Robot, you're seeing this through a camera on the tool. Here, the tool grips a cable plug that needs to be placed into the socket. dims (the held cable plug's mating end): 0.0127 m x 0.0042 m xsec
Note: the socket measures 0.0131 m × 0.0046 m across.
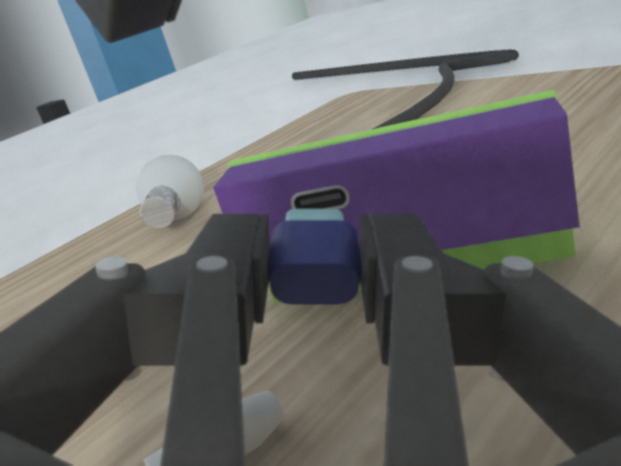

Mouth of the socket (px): (319, 200)
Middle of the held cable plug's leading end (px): (314, 217)
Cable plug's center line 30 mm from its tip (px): (314, 281)
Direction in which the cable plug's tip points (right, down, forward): [0.00, -0.40, 0.91]
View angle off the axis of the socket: 24 degrees
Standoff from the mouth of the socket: 12.7 mm
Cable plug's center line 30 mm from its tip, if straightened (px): (288, 285)
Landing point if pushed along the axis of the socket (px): (322, 195)
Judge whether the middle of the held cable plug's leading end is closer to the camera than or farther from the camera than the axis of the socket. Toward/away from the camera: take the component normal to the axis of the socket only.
Closer
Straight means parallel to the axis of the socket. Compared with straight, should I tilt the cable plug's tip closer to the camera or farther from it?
Closer to the camera.
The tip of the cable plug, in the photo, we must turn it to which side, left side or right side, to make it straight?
right
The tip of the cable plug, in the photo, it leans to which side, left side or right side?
left
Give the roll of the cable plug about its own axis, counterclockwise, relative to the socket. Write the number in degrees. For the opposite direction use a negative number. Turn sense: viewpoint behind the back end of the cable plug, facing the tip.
-15
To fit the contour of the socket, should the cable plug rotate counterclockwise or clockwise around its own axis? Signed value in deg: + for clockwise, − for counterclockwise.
-15
